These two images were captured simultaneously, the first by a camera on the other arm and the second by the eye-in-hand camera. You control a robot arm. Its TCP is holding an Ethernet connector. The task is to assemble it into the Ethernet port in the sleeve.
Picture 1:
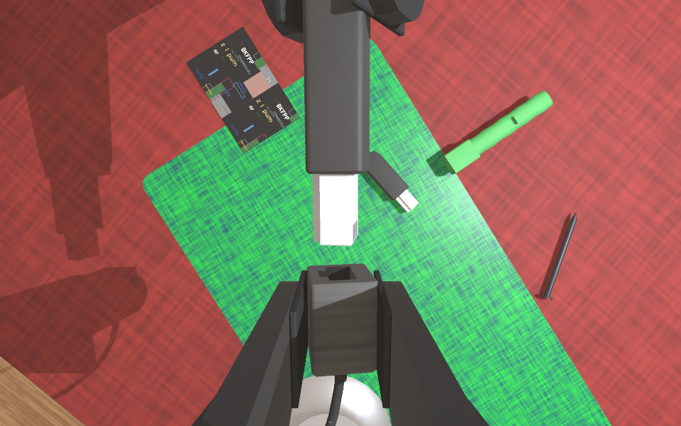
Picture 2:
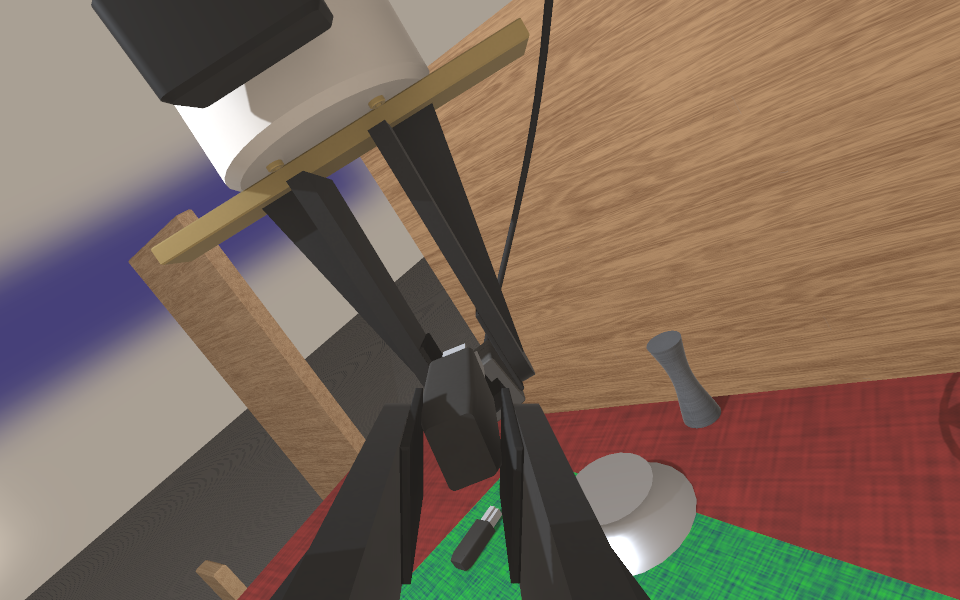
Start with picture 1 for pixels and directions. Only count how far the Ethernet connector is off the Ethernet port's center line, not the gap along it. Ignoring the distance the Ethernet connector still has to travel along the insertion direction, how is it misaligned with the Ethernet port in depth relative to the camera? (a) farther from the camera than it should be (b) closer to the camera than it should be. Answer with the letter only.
b

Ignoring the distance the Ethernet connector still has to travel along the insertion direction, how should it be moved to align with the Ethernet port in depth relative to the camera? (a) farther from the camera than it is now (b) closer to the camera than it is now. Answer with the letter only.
a

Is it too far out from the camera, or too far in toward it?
Too far in toward the camera, 15 mm.
